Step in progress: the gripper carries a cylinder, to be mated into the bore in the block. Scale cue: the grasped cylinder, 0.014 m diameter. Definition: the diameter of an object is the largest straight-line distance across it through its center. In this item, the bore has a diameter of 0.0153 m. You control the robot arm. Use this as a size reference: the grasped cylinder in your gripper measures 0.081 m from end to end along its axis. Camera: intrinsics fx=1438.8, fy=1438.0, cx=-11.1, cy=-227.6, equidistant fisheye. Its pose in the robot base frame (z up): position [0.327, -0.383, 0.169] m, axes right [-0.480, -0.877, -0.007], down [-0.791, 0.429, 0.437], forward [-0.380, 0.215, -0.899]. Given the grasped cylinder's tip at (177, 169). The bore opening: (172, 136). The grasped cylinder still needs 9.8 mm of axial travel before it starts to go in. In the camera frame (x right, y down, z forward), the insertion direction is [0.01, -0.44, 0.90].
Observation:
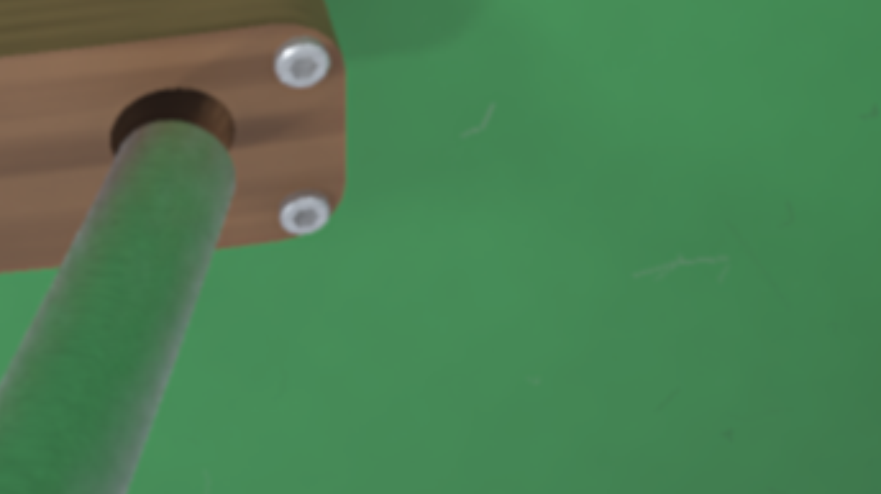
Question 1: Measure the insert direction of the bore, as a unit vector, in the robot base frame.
[0.00, 0.00, -1.00]

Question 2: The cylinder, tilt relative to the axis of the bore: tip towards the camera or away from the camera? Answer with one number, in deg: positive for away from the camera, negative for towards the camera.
13

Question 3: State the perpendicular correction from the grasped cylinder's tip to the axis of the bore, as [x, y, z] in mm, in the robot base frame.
[-3.2, 1.0, 0.0]

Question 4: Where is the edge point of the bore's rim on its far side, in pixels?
(179, 181)

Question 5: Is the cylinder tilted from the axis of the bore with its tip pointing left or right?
right

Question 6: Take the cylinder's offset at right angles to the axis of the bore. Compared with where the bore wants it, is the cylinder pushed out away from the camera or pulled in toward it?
Pulled in

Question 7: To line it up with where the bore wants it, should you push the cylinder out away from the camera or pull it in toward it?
Push out

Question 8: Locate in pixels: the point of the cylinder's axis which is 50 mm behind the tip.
(54, 453)

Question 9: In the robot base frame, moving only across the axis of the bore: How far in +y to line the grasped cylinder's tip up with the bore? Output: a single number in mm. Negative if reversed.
1.0

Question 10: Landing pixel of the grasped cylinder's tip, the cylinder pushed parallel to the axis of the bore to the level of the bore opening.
(169, 116)

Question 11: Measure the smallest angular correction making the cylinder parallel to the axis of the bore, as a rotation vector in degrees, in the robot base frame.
[11, -17, 0]

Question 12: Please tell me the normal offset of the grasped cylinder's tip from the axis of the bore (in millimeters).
3.3 mm
